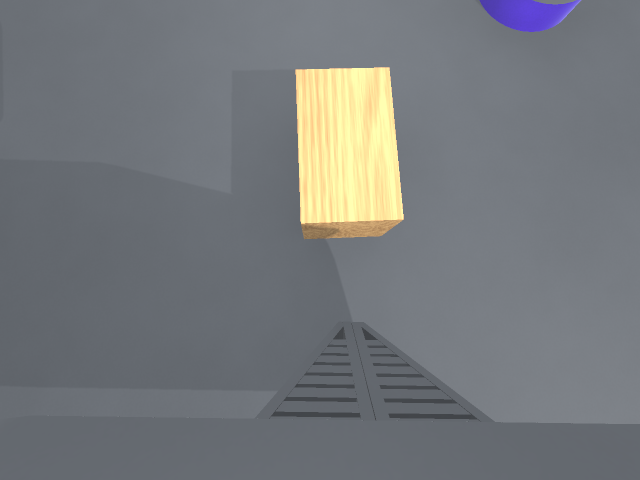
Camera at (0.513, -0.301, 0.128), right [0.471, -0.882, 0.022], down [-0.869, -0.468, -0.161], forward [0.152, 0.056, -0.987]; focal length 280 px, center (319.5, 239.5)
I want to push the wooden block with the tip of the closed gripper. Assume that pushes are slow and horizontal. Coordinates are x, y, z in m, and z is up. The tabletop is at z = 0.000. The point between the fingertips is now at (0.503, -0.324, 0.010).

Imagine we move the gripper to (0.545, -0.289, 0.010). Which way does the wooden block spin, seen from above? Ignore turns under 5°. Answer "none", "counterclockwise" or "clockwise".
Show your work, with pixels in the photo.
The push goes from (350, 333) to (323, 206).
In the photo, it goes mostly up.
The center of mass is at (342, 161). Projected to the push's height, it's at (341, 167).
The push's line passes left of the center of mass.
Pushing up, left of the center of mass, turns it clockwise.
Answer: clockwise

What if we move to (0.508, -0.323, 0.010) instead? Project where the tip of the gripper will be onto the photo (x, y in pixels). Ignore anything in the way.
(353, 323)

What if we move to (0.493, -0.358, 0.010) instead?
(416, 400)

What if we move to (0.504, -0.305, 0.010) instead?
(311, 309)
